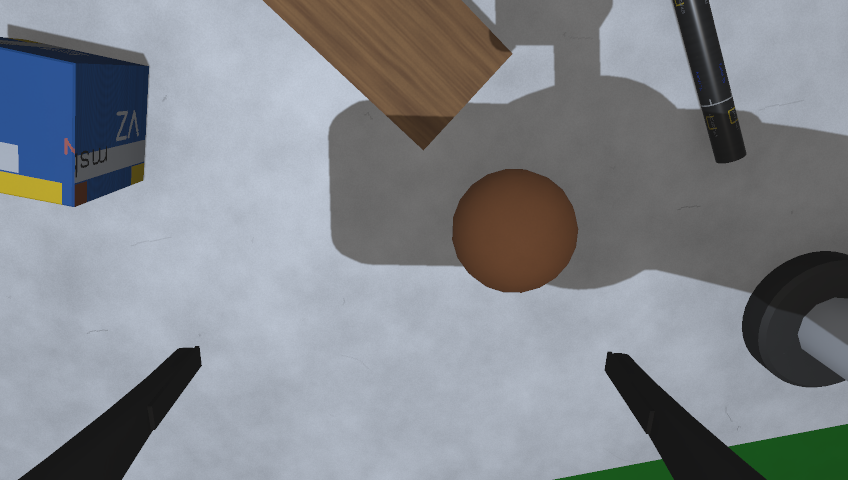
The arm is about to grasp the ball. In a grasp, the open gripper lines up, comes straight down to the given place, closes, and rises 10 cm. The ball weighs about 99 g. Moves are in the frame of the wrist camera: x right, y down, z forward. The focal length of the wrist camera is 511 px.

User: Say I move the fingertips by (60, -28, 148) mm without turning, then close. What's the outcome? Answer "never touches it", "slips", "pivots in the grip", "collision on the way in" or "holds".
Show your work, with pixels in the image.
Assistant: Open fingertips: (431, 242) and (618, 245)
Their height above the table: 42 mm
Way in: clear.
The fingers overlap it by 26 mm from their tips.
Width at the pads: 64 mm
Once gripped, the pads press on it about 10° from head-on.
Weight: about 99 g
Center of mass: (513, 230), 5 mm horizontally from the middle of where it's gripped
The pads can hold that.
Answer: holds

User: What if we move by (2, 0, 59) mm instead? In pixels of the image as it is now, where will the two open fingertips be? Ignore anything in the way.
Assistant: (278, 318) and (555, 322)

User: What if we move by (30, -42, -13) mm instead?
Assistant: (308, 180) and (754, 190)

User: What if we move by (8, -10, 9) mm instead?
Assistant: (244, 312) and (622, 318)

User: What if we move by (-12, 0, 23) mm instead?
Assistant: (194, 337) and (538, 342)

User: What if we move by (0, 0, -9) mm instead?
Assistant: (184, 363) and (618, 369)

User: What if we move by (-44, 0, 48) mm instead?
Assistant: (133, 323) and (429, 328)

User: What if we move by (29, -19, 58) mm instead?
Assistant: (349, 266) and (627, 271)

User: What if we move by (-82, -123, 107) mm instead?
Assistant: (124, 34) and (347, 41)
